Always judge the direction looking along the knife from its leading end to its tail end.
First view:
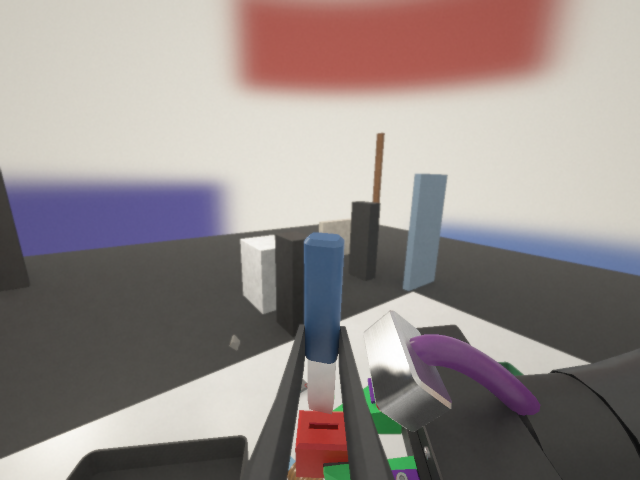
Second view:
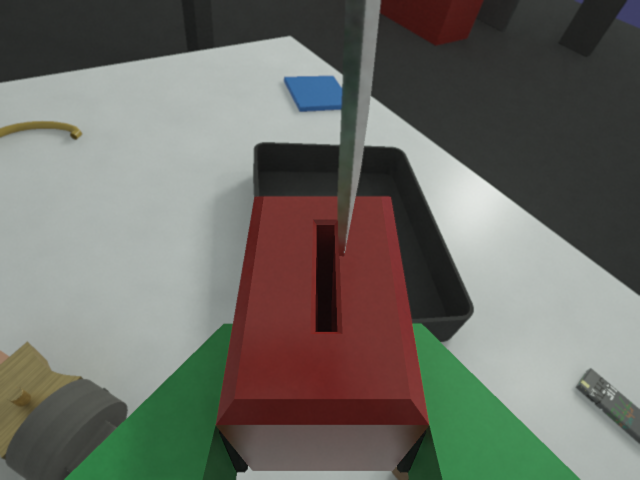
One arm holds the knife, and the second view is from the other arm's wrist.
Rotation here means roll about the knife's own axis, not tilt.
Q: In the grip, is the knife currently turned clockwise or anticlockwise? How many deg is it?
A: anticlockwise, 11°

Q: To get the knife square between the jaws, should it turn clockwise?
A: yes
